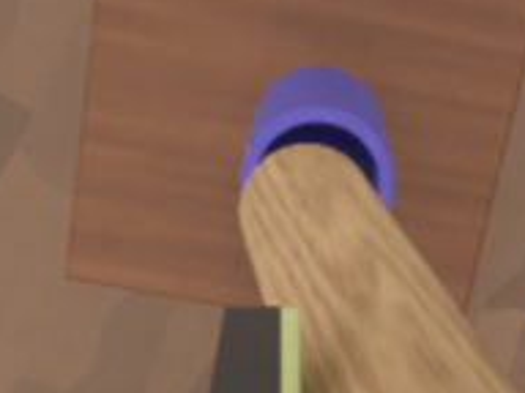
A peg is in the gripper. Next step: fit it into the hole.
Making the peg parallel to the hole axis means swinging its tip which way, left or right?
right

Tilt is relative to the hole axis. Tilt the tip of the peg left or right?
Right

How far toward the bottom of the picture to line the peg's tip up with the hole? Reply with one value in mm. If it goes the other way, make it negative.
0

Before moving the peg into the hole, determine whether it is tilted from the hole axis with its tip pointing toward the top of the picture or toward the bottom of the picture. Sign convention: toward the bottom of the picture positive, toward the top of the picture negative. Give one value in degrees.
-0.2
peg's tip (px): (306,210)
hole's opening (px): (317,184)
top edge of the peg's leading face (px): (304,144)
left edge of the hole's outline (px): (254,185)
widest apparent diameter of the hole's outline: 126 px
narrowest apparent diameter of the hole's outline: 123 px
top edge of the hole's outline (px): (316,121)
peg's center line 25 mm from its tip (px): (333,266)
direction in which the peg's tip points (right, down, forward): [-0.19, -0.41, 0.89]
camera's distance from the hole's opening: 18.9 cm

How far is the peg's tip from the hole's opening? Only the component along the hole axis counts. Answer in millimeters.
Hard to tell when looking along the axis: about 0 to 20 mm. A look from the side would settle it.
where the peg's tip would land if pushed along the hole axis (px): (307,184)
